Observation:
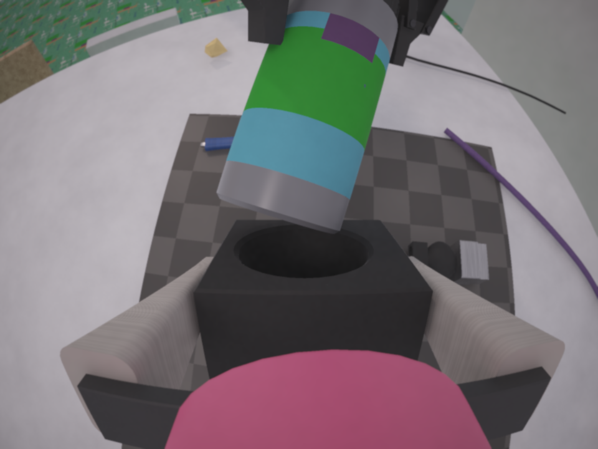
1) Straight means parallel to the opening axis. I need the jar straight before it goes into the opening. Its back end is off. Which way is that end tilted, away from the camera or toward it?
Away from the camera.
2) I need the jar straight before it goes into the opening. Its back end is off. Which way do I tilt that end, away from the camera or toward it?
Toward the camera.
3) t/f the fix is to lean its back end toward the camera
true
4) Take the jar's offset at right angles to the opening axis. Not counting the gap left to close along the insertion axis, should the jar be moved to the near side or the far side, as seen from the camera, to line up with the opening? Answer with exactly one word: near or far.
near
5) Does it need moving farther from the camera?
No.
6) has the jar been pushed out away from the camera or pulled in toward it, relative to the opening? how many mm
pushed out away from the camera, 4.3 mm
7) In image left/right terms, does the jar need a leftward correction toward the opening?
No
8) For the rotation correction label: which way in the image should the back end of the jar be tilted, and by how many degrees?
Left, 18°
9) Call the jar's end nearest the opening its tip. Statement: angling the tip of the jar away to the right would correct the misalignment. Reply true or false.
true
